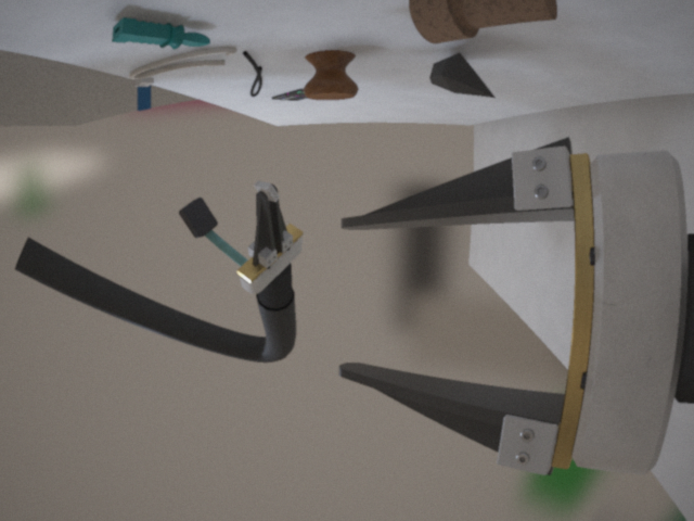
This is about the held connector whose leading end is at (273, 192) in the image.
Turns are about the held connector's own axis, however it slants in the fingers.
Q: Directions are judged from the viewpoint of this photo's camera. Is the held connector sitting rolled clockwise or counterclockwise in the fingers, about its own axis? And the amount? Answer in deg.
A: Counterclockwise, 15 degrees
